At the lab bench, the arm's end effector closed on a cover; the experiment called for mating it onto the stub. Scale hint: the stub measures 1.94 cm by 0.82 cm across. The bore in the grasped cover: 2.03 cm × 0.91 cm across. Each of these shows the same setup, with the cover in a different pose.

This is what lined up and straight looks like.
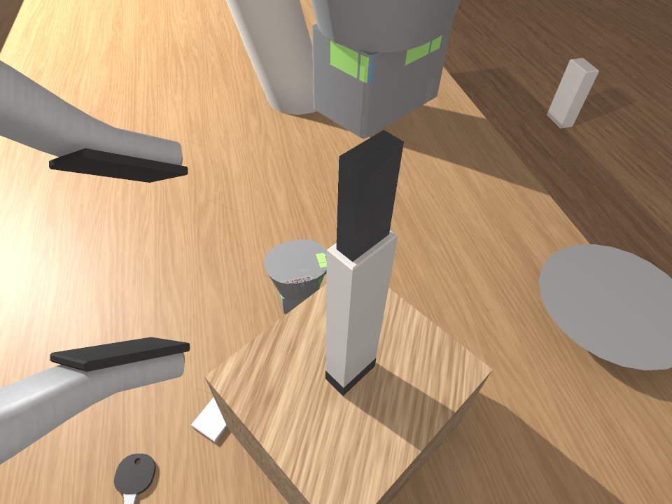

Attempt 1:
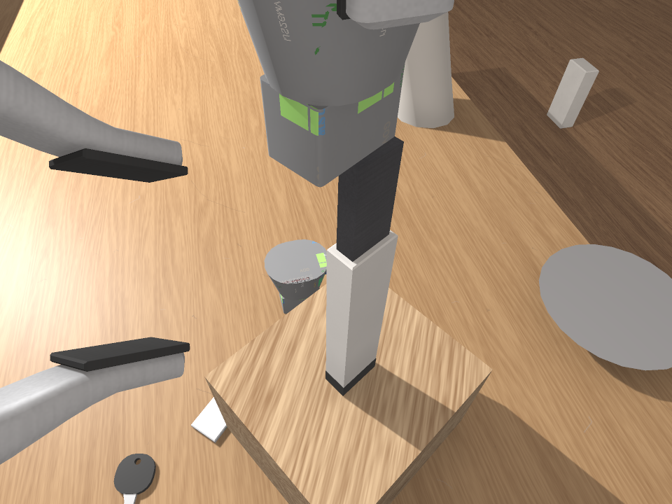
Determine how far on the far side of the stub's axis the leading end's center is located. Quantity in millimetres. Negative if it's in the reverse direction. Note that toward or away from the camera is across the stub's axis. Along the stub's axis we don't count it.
-11.6
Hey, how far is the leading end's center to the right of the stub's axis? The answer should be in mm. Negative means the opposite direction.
-10.8
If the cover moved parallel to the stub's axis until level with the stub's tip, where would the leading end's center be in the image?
[333, 172]

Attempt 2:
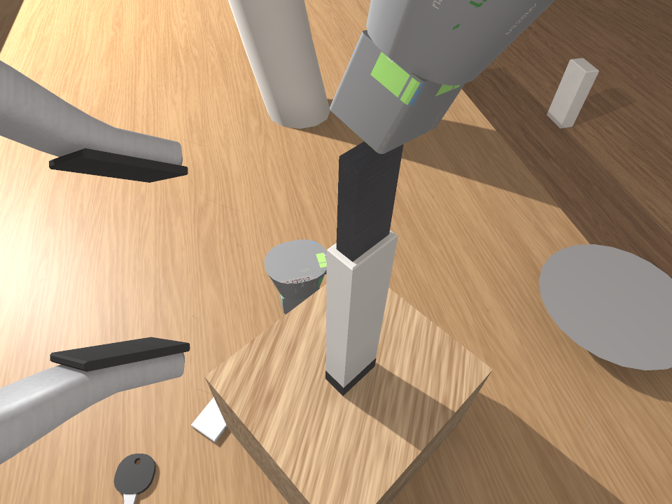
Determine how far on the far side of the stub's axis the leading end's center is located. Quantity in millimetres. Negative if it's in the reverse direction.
-1.2
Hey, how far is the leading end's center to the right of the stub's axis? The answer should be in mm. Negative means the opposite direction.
2.9
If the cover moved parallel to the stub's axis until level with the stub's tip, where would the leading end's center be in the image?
[381, 152]

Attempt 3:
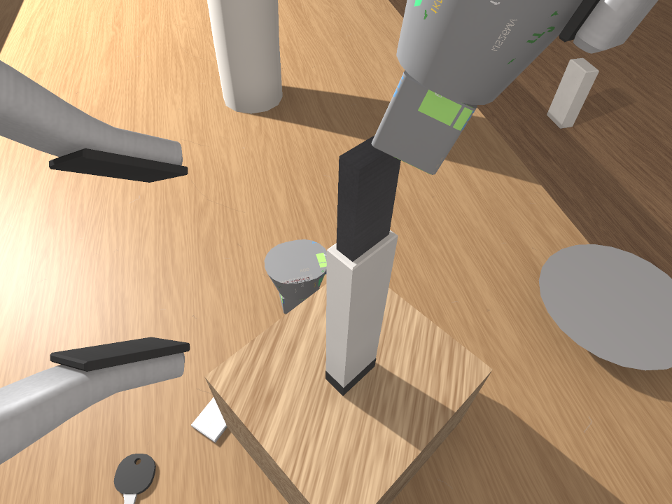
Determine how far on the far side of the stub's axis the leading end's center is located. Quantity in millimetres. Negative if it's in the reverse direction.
2.6
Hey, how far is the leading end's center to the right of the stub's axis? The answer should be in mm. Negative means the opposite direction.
11.1
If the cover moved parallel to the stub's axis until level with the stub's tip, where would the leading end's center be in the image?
[410, 147]

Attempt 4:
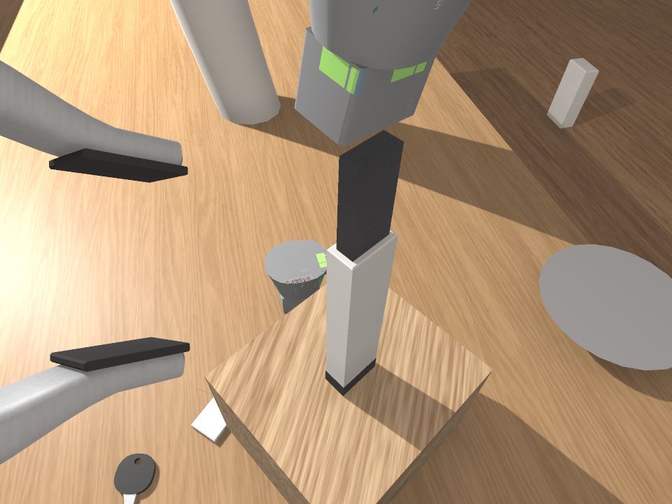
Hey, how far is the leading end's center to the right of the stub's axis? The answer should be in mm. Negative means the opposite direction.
-5.4
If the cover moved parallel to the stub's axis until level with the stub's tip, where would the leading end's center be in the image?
[354, 147]

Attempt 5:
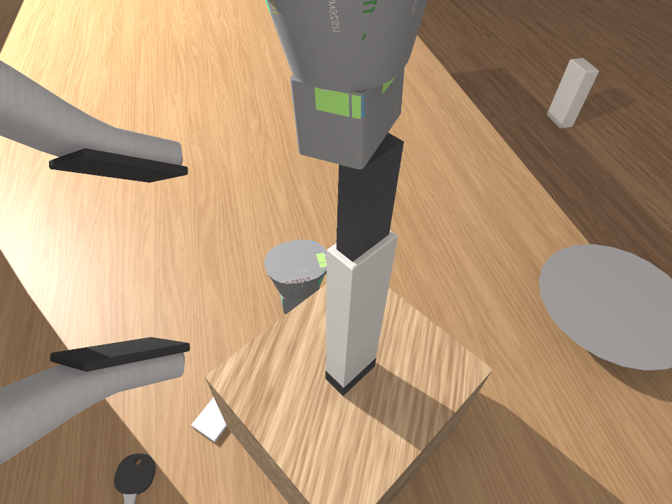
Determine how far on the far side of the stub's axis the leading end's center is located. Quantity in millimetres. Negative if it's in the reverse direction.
-2.0
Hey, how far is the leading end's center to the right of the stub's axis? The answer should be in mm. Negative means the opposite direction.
-6.2
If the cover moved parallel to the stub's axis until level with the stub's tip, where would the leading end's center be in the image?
[351, 151]

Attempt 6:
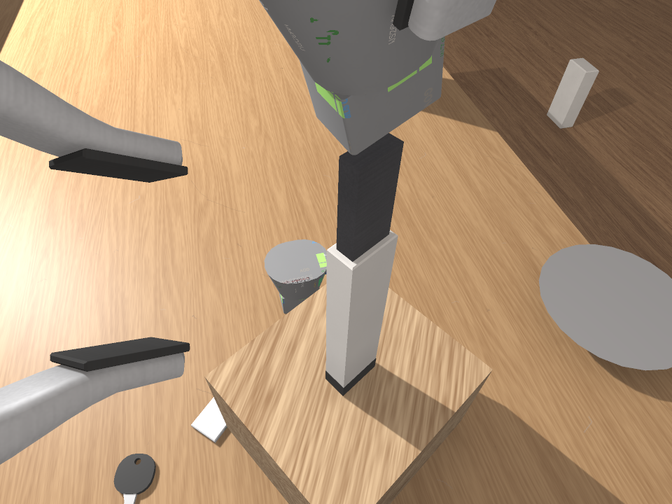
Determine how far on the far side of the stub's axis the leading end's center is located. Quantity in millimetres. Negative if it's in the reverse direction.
2.1
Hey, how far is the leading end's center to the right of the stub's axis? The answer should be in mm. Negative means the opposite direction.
0.4
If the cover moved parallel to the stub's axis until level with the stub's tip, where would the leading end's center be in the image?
[373, 144]
